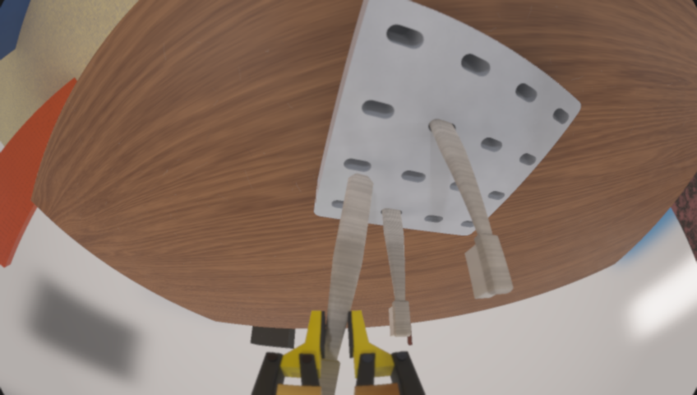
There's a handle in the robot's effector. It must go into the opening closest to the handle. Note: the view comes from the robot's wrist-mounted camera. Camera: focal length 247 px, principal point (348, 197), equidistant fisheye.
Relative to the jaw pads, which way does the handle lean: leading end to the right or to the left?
Right
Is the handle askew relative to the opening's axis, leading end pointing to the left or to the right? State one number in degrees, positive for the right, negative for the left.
9.5
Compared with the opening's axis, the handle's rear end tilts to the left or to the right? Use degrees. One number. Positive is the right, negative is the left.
-9.5
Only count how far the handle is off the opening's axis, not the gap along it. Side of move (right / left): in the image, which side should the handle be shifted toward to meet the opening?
Left
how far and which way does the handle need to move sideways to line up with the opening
2 mm left
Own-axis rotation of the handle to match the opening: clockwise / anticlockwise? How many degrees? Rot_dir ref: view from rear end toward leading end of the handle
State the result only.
0.1° clockwise
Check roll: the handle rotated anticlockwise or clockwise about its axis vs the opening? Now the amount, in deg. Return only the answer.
0.1° anticlockwise
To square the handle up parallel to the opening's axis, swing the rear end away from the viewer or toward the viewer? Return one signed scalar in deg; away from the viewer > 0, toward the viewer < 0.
-11.2
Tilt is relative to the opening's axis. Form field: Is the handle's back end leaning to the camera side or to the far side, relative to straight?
The back end leans 11.2° to the far side.
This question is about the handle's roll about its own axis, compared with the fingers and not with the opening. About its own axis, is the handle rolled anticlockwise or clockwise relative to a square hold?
Clockwise
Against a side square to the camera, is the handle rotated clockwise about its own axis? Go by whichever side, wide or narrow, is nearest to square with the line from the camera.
Yes
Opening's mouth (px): (357, 165)
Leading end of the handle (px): (361, 176)
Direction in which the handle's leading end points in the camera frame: [0.16, -0.87, 0.47]
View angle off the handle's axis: 56.9°
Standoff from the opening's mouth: 11 mm
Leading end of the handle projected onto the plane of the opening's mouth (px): (361, 165)
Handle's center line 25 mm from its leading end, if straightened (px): (362, 206)
